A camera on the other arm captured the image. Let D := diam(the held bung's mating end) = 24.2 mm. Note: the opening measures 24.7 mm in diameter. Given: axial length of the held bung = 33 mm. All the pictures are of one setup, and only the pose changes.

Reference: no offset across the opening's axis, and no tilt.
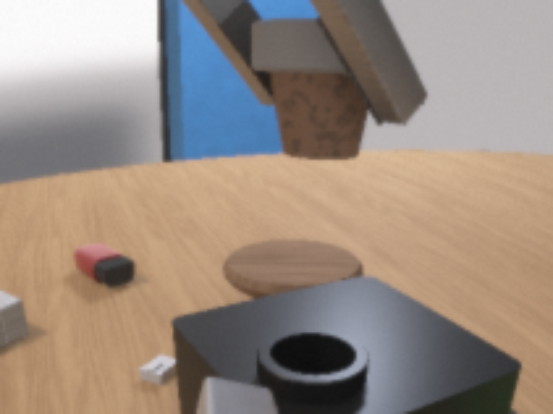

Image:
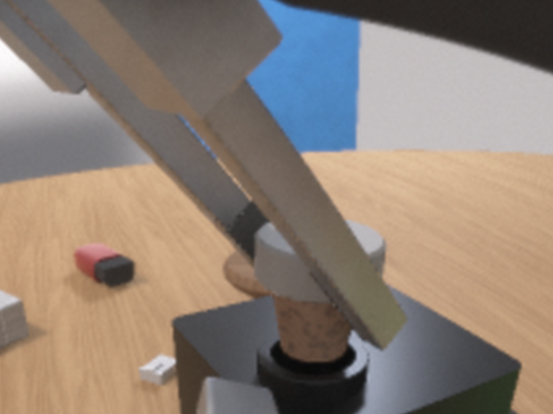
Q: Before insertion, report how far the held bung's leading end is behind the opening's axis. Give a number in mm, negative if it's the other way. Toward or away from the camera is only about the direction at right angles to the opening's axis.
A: 0.1
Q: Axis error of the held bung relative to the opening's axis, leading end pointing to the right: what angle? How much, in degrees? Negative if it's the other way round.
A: -2
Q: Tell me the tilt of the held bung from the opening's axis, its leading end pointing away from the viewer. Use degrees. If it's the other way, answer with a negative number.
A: 2
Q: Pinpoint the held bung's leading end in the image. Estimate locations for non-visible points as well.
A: (313, 344)

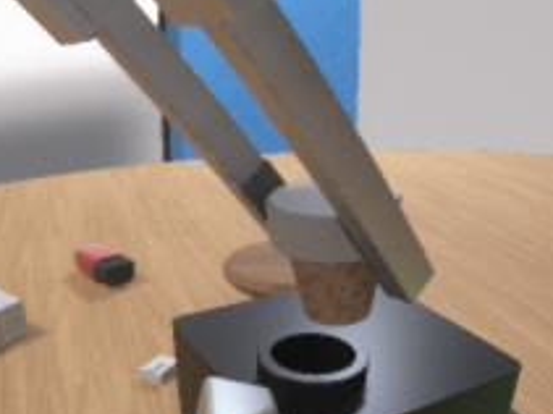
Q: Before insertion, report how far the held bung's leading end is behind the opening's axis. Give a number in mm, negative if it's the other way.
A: -0.2
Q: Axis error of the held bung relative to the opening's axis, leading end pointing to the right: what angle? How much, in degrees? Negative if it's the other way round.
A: 4
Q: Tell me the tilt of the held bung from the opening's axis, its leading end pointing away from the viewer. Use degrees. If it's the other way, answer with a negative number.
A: 4
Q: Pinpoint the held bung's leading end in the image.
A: (337, 309)

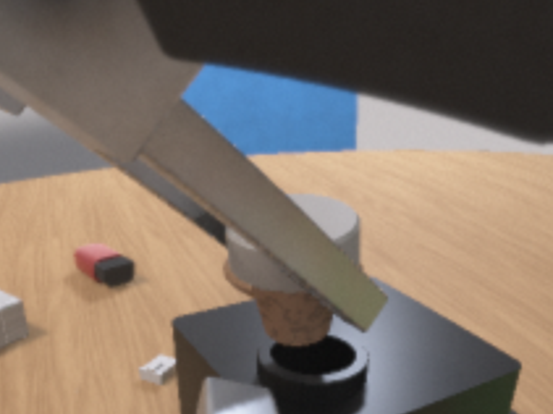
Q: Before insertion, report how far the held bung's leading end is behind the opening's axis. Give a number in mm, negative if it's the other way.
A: 0.5
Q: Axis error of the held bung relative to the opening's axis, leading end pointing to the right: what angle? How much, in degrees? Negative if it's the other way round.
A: 3
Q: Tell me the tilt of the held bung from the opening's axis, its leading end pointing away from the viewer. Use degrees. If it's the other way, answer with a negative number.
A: 9
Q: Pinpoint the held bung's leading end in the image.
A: (297, 325)

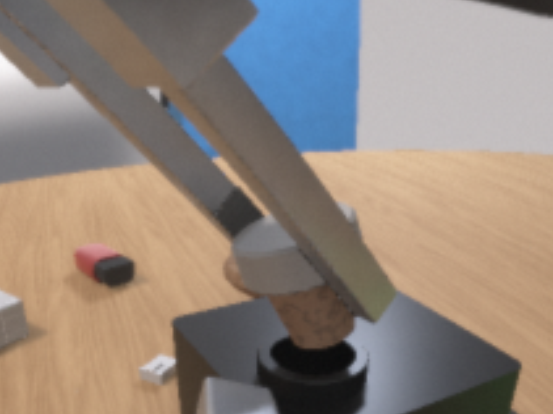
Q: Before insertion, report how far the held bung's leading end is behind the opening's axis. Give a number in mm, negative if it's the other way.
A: 2.8
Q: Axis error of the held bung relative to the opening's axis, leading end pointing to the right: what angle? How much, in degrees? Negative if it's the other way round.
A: 17
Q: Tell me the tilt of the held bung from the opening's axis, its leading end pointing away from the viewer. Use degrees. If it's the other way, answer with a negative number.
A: 3
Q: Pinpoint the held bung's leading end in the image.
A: (323, 330)

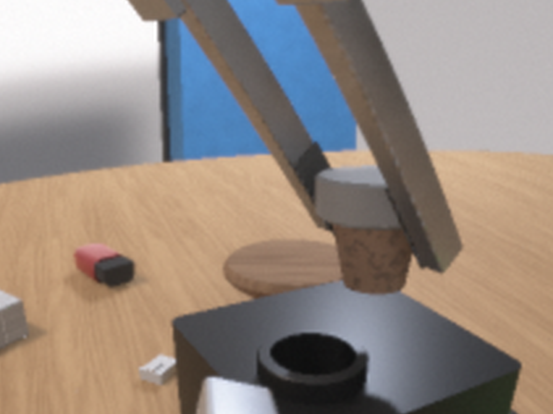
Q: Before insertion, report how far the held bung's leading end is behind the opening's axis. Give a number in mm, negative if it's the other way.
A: 17.3
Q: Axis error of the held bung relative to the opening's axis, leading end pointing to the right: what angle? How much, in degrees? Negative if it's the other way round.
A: 3
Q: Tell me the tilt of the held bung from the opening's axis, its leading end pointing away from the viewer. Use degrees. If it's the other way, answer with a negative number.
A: -2
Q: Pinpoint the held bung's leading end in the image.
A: (374, 283)

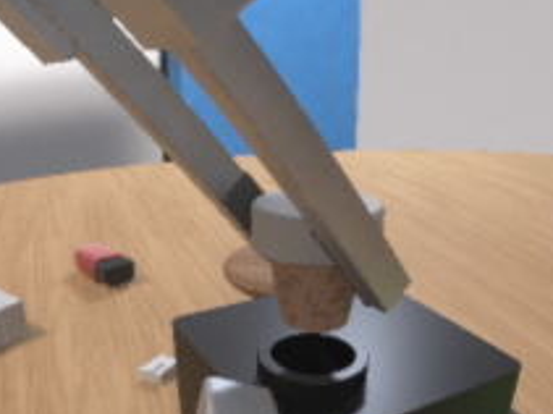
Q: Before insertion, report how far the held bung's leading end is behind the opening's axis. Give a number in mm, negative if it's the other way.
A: -0.1
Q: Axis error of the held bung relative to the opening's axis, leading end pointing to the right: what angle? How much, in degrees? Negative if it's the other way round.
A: 0
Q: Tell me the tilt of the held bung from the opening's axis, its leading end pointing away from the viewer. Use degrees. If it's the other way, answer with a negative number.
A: 0
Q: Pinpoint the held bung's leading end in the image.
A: (314, 317)

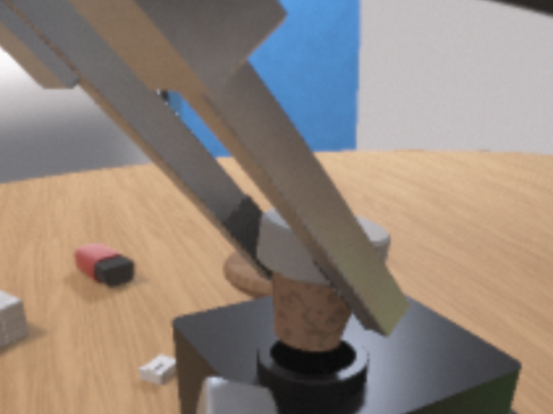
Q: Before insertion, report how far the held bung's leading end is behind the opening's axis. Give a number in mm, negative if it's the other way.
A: -0.6
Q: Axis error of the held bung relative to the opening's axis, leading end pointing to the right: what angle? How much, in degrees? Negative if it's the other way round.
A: -7
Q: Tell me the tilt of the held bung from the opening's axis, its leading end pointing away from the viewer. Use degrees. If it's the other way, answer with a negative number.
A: -2
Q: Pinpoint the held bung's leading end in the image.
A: (307, 335)
